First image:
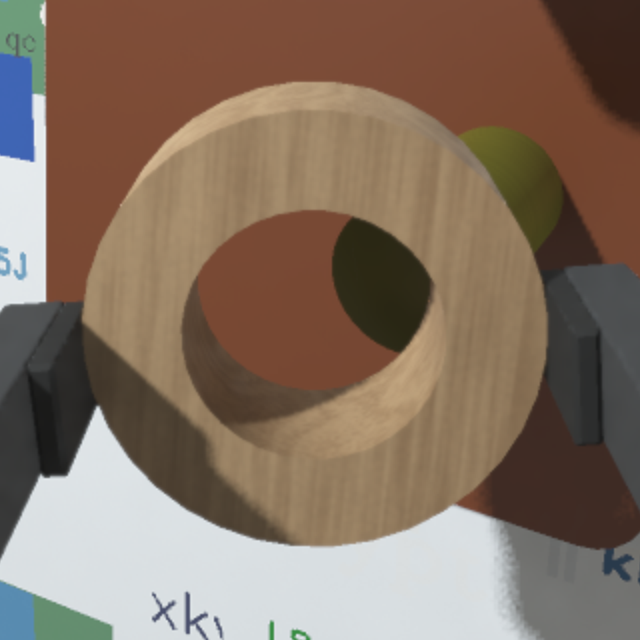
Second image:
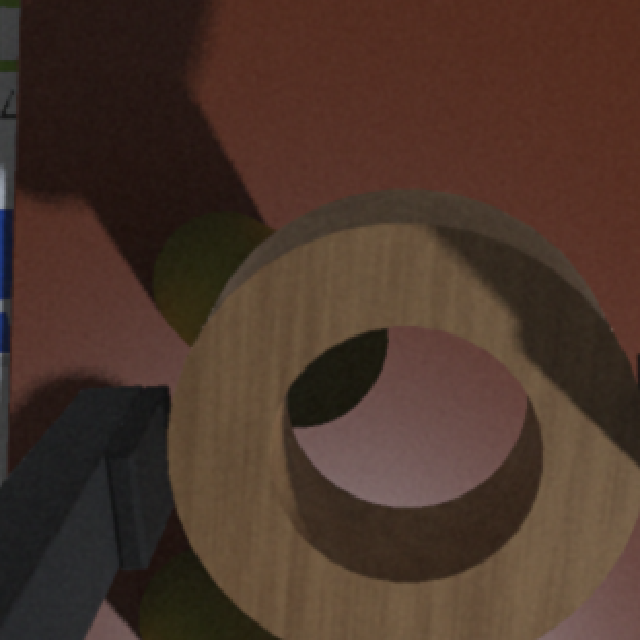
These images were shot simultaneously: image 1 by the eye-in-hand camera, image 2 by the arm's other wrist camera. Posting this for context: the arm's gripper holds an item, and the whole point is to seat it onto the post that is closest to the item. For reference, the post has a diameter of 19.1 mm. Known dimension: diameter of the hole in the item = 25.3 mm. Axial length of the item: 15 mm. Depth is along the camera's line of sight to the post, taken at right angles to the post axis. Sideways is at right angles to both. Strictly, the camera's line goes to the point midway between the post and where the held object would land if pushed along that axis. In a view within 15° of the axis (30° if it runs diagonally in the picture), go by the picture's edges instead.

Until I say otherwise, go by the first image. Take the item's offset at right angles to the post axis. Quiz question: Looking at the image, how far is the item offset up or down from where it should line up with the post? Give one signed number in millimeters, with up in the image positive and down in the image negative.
+6.7 mm
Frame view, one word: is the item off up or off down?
up
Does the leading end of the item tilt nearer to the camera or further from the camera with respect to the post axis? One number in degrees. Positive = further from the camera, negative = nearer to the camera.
+20
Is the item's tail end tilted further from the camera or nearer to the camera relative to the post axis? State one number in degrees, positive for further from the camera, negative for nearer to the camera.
-20
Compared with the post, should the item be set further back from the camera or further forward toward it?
Further forward
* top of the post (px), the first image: (406, 279)
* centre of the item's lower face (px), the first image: (313, 281)
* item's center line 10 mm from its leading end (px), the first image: (313, 316)
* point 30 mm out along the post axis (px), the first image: (291, 393)
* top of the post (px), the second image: (310, 345)
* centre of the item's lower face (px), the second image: (406, 395)
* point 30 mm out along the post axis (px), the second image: (428, 432)
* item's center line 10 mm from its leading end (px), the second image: (406, 434)
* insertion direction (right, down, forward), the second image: [-0.39, -0.14, 0.91]
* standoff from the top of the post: 11.8 mm
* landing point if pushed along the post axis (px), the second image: (362, 364)
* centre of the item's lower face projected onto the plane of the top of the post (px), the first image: (356, 246)
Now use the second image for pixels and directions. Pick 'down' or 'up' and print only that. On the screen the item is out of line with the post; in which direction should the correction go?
up
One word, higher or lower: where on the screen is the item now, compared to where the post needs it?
lower
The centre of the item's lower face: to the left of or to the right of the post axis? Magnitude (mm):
6.3 mm right
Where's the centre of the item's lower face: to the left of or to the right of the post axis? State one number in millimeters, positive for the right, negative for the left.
+6.3
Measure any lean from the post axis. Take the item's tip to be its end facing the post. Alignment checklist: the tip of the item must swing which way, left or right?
left
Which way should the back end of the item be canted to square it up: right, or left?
It should be canted right.
